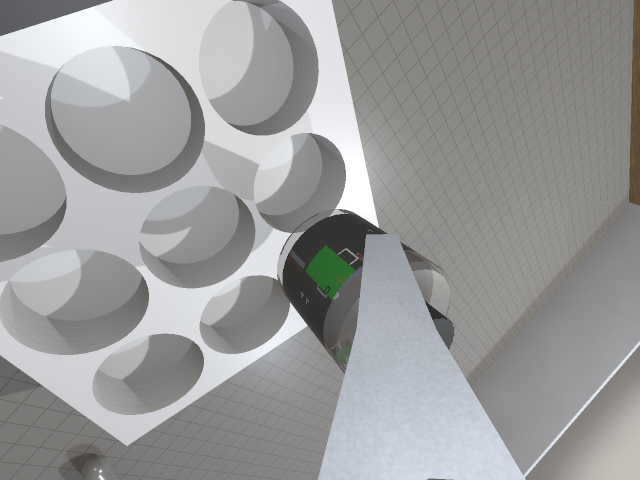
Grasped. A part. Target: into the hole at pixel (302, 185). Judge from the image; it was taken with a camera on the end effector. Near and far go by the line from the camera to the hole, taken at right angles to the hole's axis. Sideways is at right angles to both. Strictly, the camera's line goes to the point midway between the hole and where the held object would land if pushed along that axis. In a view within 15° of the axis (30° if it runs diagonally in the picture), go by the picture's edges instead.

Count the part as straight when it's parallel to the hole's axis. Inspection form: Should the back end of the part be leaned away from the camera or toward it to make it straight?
The back end should be leaned 2° away from the camera.

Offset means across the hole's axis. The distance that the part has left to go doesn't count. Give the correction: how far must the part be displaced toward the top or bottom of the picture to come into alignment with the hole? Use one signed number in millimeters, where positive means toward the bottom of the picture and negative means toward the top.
-20.8 mm
